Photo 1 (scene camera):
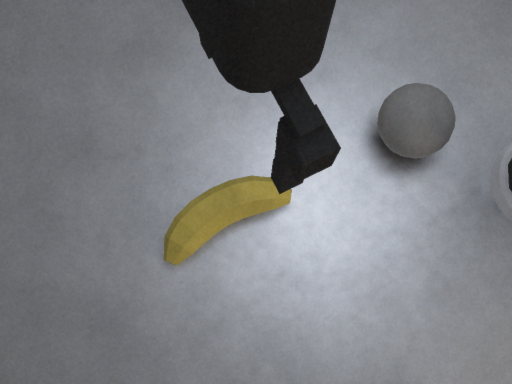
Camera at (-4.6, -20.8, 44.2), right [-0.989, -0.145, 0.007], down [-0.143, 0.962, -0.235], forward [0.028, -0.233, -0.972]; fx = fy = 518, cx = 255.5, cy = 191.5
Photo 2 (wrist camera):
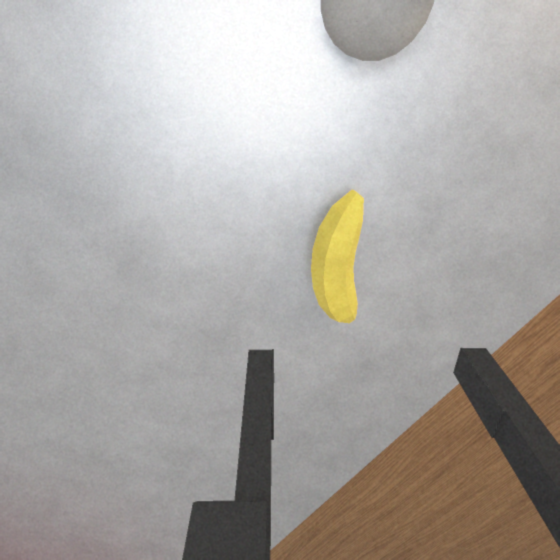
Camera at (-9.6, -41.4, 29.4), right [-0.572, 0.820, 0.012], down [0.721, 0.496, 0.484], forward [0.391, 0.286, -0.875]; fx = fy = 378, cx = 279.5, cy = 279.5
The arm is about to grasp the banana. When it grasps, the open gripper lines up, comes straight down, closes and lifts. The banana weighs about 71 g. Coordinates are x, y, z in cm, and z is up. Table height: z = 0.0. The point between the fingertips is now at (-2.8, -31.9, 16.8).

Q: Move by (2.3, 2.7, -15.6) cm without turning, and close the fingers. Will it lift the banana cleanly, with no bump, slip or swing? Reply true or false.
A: true

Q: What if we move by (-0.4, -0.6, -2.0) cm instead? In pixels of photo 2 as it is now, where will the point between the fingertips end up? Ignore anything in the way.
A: (352, 322)

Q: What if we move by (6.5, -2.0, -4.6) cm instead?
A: (251, 363)
